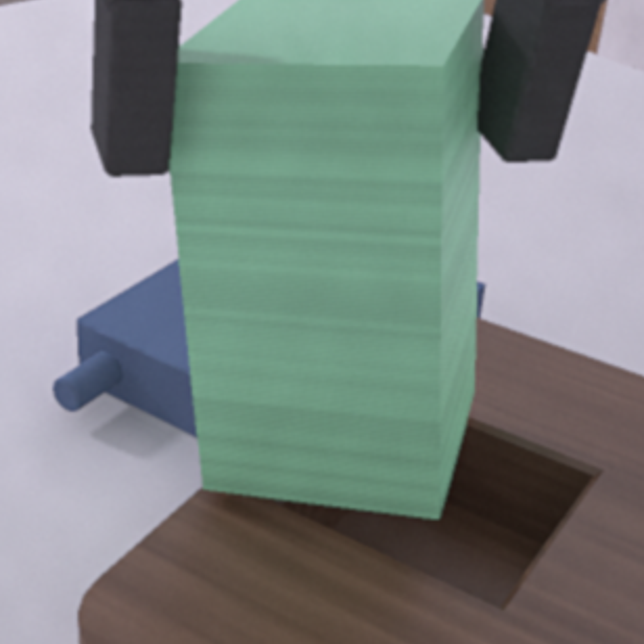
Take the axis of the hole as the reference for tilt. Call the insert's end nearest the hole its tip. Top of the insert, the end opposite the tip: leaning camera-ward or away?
Away
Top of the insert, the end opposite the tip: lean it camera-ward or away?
Camera-ward
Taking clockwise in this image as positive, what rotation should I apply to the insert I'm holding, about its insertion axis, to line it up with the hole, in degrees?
+17°
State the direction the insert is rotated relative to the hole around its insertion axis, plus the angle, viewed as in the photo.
counterclockwise, 17°
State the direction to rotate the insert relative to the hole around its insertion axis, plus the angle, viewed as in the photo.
clockwise, 17°
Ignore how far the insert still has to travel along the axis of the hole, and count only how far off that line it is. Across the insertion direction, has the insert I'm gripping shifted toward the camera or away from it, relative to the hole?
It has shifted away from the camera.
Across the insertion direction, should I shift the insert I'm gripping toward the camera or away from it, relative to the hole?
I should shift it toward the camera.
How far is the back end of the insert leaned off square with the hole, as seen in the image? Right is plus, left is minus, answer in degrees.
-7°
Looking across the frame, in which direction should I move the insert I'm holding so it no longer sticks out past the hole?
To the right.
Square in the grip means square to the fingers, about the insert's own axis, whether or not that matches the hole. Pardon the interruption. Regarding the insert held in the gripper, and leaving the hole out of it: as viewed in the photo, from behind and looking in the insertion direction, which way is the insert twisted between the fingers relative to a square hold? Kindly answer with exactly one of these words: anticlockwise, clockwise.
clockwise
